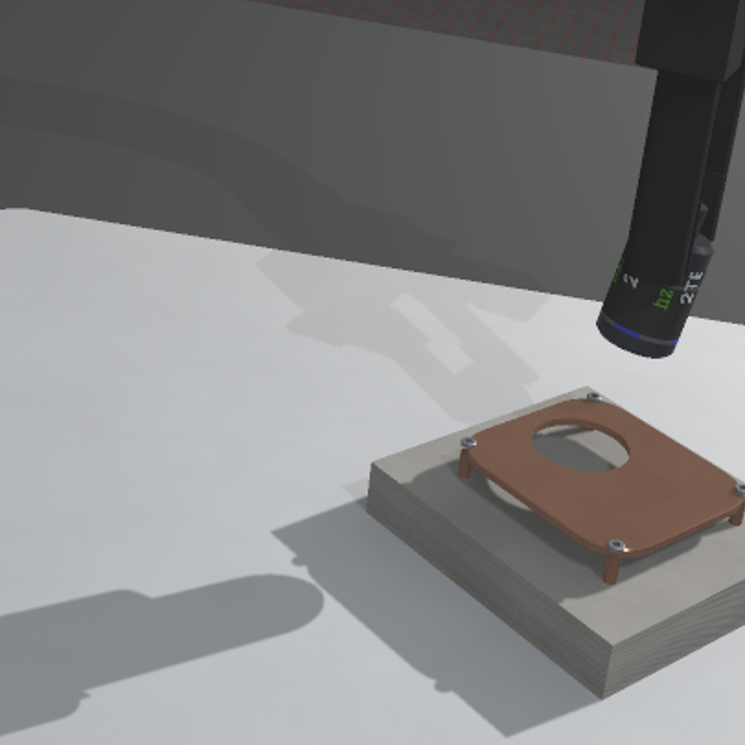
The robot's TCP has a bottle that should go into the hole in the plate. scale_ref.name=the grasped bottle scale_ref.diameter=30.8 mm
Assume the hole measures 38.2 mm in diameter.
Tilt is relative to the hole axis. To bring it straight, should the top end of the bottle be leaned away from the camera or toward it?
Lean it 8 degrees toward the camera.

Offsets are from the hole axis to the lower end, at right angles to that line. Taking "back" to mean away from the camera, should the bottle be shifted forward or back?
forward

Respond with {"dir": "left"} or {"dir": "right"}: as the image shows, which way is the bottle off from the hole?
{"dir": "right"}

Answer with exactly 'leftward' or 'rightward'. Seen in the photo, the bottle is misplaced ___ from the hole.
rightward

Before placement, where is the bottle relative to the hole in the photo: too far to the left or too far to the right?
It's too far to the right.

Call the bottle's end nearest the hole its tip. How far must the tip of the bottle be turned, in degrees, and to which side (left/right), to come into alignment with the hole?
11 degrees, right

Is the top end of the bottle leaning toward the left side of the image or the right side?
Right side
